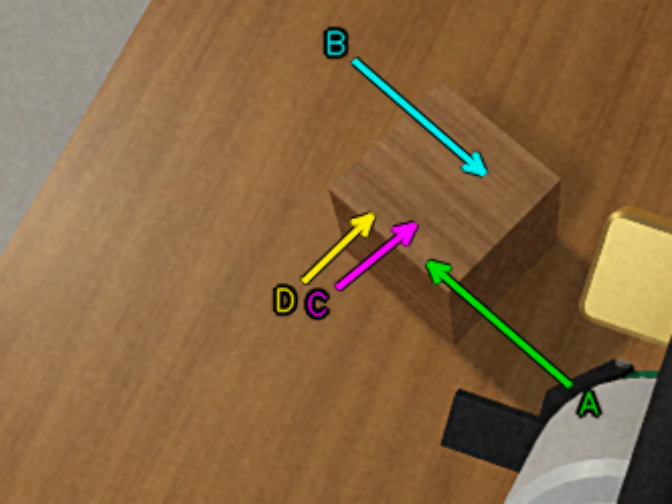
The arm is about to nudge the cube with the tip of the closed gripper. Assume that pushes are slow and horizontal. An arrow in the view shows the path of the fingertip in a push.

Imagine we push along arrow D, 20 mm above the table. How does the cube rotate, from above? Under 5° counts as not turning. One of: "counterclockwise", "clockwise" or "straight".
clockwise
